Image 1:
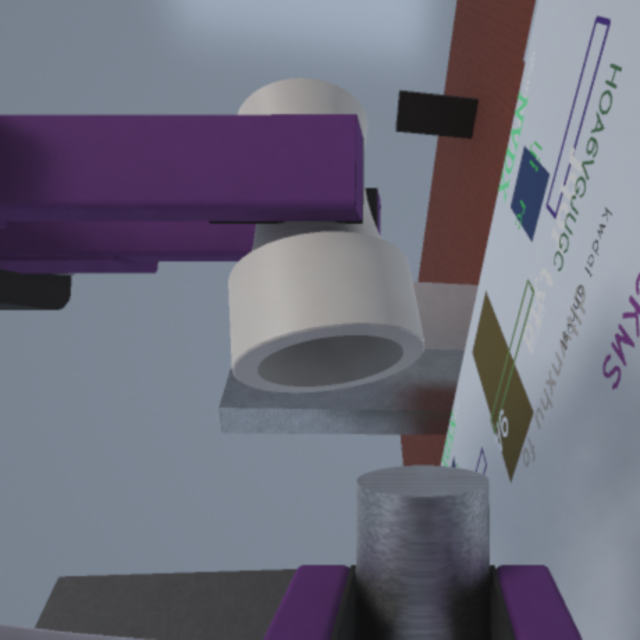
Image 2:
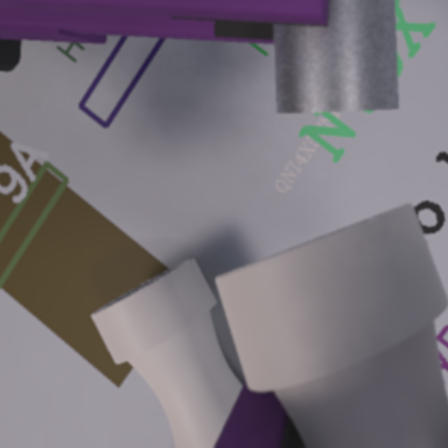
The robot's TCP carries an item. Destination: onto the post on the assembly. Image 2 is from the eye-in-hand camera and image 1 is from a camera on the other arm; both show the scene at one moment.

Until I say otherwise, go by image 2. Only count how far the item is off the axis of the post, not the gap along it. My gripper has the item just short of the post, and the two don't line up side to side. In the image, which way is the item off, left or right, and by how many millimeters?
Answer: Left, 4.7 mm
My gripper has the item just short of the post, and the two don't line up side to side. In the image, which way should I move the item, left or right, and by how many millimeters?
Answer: Right, 4.7 mm
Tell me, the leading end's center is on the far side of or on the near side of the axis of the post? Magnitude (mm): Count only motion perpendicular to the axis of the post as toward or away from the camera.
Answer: near side, 15.6 mm
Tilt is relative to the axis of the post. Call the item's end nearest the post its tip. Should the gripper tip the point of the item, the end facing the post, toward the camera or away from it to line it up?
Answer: Toward the camera
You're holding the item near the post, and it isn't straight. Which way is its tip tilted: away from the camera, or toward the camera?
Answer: away
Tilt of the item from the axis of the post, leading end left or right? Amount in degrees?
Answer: left, 17°
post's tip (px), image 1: x=422, y=479
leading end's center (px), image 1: x=332, y=363
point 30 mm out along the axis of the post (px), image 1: x=422, y=311
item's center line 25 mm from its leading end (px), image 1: x=317, y=242
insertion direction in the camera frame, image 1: [0.00, 1.00, -0.09]
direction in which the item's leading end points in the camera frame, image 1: [0.18, 0.90, -0.40]
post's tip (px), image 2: x=338, y=111
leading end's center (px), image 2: x=316, y=238
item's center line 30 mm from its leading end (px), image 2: x=380, y=424
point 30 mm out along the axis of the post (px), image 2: x=344, y=265
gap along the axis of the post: 20.6 mm
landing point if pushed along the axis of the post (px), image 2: x=311, y=112
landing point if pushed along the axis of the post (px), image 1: x=330, y=483
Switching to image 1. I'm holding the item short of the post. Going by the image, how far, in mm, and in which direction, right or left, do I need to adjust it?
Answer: 16.2 mm, right
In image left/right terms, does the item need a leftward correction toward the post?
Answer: No
